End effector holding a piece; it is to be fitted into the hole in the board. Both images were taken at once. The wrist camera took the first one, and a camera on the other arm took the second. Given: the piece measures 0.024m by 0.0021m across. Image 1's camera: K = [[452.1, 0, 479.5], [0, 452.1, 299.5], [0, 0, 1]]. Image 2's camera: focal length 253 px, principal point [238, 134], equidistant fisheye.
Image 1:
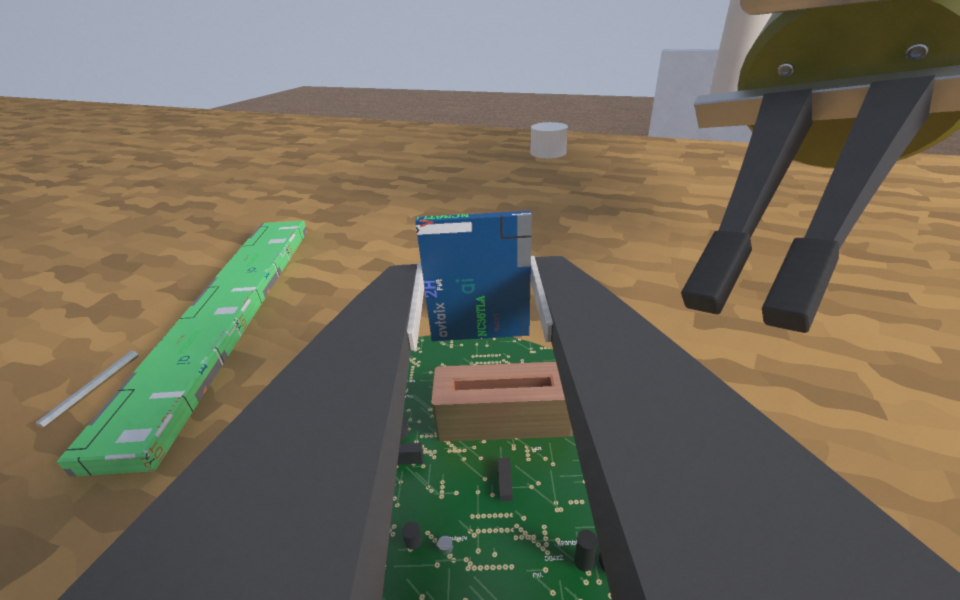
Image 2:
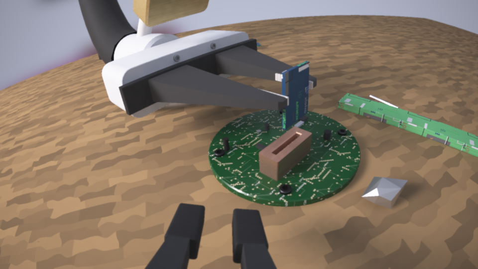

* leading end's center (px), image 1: [480, 336]
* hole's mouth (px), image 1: [502, 382]
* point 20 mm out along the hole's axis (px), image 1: [500, 319]
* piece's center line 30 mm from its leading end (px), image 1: [473, 224]
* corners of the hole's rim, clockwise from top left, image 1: [453, 379], [550, 375], [552, 384], [453, 388]
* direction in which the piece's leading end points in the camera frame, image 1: [0.05, 0.83, 0.56]
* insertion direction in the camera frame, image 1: [0.05, 0.83, 0.56]
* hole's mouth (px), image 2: [286, 142]
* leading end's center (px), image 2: [295, 120]
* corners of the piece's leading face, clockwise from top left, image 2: [282, 129], [304, 111], [307, 112], [285, 130]
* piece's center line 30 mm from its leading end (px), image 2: [296, 70]
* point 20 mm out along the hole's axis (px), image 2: [287, 112]
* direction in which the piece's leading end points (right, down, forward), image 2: [0.09, 0.84, 0.54]
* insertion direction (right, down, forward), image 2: [0.09, 0.84, 0.54]
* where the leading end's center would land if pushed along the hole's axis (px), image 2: [295, 140]
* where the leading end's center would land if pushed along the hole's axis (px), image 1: [482, 376]
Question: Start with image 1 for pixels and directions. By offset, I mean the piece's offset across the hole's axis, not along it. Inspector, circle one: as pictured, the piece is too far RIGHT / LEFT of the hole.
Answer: Left
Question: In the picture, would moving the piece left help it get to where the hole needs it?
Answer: No
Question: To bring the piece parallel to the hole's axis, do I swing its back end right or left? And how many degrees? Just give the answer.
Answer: 0°
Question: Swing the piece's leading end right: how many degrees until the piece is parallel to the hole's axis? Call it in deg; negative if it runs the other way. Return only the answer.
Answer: 0
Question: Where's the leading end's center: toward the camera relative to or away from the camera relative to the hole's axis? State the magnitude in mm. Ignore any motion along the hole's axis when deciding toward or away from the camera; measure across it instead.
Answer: away, 2.4 mm
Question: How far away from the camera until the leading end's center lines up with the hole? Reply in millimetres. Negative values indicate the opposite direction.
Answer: -2.4
